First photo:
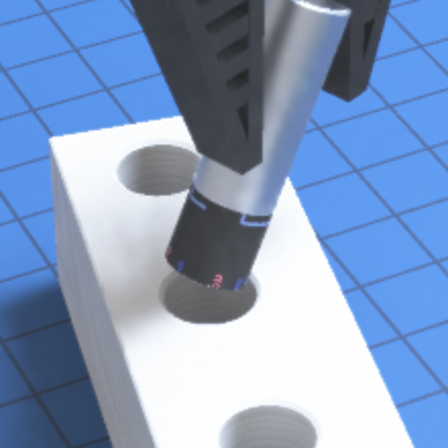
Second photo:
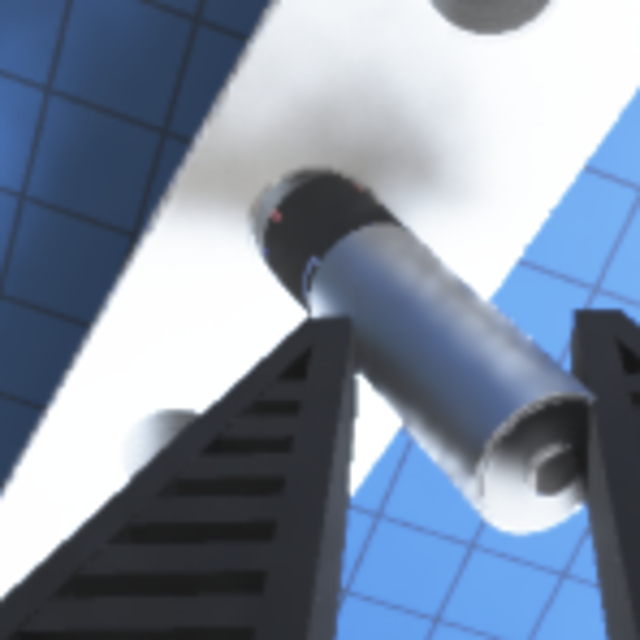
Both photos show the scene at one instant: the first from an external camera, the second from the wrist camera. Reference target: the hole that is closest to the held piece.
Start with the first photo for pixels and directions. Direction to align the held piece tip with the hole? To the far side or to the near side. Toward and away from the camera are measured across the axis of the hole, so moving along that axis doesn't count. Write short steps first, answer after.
The first photo: leading end at (204, 271), hole at (210, 292)
The second photo: leading end at (321, 235), hole at (319, 237)
Let g be the gap along the axis, d the offset away from the first photo's camera, and s the offset to the right in the first photo
s ≈ -0.8 mm
In the first photo it looks 3.4 mm out along the axis: 0.78 g + 0.63 d = 3.4
In the second photo it looks -0.3 mm out along the axis: 0.39 g - 0.78 d + 0.48 s = -0.3
Solving: g = 3.2 mm, d = 1.5 mm
Answer: near side

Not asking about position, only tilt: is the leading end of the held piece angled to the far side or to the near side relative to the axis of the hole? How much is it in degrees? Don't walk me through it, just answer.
near side, 18°

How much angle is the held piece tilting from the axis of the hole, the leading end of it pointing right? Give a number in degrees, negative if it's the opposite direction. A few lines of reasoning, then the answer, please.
Leading end at (204, 271)
30 mm back along its center line: (267, 106)
If it were straight, that would be at (199, 122)
The difference has a component of 68.7 px right
At about 6.23 px/mm, that's 68.7 / 6.23 = 11.0 mm
Its tail end leans asin(11.0 / 30) = 22° that way, so its leading end points left
Answer: -22
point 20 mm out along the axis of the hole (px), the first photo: (207, 194)
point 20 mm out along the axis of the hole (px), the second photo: (304, 312)
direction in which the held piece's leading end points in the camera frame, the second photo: [-0.46, -0.50, 0.73]
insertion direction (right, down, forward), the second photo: [0.00, -0.51, 0.86]
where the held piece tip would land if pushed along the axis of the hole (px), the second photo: (323, 224)
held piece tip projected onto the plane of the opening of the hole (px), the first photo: (205, 286)

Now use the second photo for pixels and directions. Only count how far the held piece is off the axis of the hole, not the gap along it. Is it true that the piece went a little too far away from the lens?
No

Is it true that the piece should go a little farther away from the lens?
Yes
